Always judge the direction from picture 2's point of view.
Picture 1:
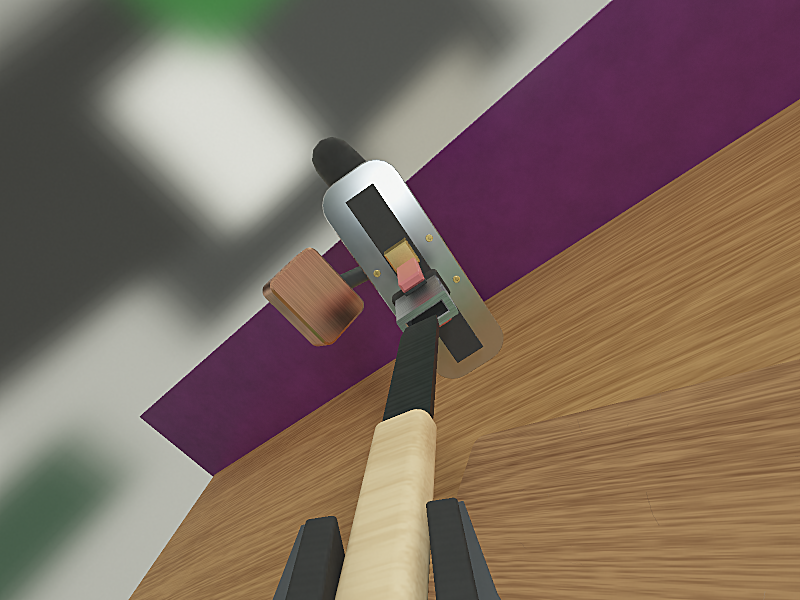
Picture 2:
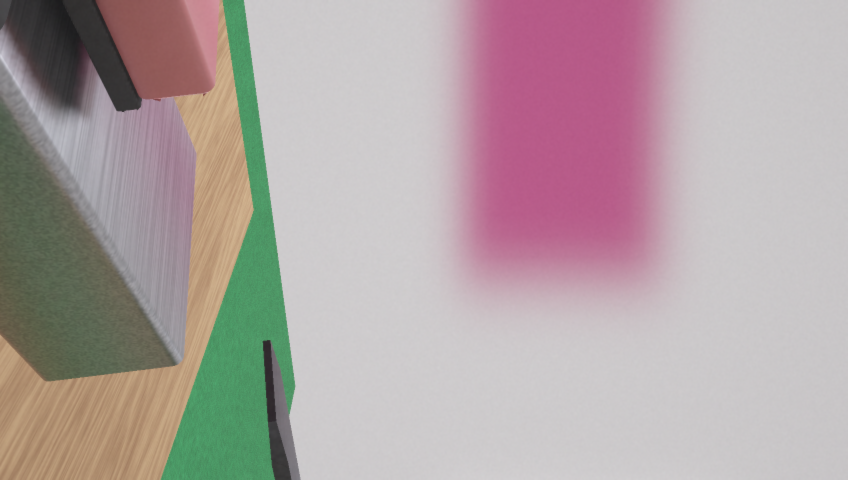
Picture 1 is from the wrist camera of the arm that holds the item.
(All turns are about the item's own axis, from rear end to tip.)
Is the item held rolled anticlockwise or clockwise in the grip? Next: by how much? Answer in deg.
21° clockwise
